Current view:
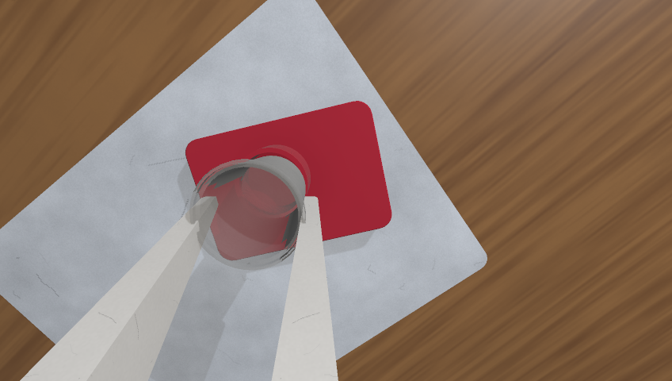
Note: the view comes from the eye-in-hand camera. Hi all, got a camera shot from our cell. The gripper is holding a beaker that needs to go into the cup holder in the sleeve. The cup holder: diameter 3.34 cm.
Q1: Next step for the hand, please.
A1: Shift the beaker 4.2 mm left and 1.5 mm down in the image. Then guide it straight in.

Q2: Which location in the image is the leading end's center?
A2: [273, 188]

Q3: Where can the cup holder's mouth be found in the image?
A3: [271, 184]

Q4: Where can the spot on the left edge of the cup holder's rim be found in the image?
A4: [239, 184]

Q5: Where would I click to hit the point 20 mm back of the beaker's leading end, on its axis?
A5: [263, 199]

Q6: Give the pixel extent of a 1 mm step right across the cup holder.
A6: 1.9

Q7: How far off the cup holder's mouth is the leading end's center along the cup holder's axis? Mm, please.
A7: 15.8 mm

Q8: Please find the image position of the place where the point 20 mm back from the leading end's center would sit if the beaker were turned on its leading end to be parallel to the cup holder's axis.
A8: [263, 199]

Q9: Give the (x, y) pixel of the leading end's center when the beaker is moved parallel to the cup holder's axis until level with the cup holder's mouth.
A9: [279, 181]
